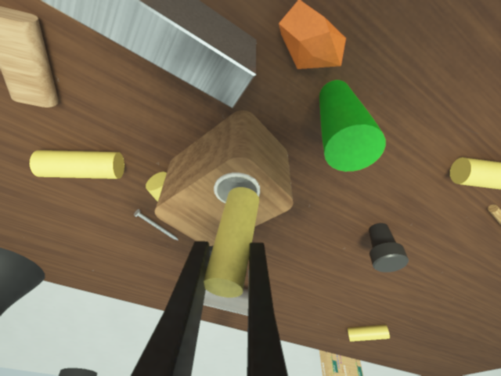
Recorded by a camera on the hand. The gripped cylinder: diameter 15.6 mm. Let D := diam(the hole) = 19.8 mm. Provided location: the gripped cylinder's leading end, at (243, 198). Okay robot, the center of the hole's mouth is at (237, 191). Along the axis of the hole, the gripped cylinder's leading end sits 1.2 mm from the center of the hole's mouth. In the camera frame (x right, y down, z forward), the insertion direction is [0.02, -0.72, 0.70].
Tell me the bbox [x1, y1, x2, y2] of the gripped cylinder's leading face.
[227, 187, 259, 208]
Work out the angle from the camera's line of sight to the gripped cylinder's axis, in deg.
49
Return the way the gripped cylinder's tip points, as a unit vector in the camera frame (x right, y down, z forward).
[0.15, -0.71, 0.69]
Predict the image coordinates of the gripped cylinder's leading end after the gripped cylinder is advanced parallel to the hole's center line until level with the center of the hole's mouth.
(243, 196)
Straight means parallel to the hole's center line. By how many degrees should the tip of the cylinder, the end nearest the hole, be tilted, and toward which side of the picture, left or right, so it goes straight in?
8° to the left
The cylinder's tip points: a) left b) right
b
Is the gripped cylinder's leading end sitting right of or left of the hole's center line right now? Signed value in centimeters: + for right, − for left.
0.3
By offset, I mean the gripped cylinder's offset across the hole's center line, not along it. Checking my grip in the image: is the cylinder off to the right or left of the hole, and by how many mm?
Right, 3 mm
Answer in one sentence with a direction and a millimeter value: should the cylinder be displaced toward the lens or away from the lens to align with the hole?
It should be displaced 3 mm toward the lens.
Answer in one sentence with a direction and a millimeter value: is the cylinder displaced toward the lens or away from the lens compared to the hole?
It is displaced 3 mm away from the lens.
